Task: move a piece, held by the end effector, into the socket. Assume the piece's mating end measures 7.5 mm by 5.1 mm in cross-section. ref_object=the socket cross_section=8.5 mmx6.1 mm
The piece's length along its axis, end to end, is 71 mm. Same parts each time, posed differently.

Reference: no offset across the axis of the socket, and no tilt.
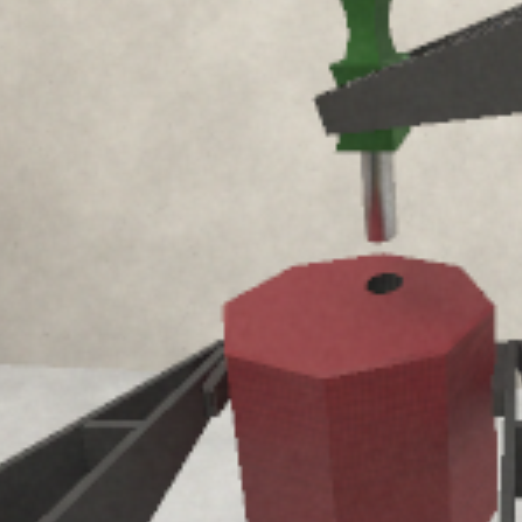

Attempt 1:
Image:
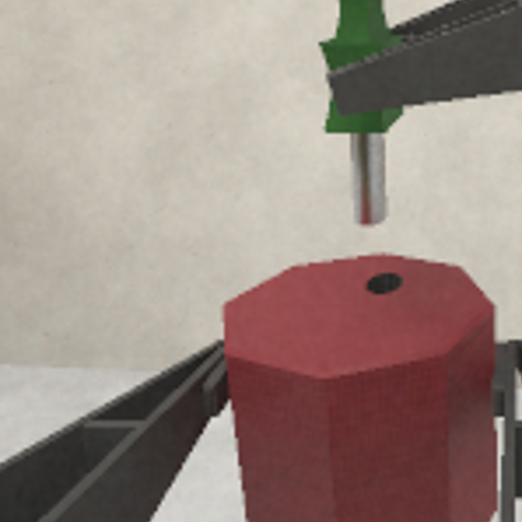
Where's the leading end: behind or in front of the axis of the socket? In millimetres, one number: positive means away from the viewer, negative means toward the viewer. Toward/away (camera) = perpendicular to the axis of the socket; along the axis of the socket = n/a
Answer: -0.5
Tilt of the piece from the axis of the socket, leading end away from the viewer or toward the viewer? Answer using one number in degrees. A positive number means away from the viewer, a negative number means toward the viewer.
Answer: 0
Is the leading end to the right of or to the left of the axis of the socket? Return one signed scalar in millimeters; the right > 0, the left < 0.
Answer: -1.6
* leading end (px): (370, 218)
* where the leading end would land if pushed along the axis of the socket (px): (374, 285)

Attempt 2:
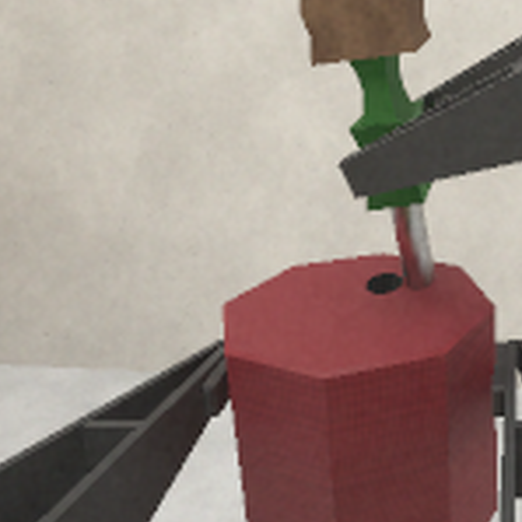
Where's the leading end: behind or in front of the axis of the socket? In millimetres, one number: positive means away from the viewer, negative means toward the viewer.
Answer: -1.2
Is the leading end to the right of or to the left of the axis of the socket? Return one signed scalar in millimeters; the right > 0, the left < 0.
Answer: 6.0
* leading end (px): (420, 280)
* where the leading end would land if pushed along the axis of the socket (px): (420, 283)
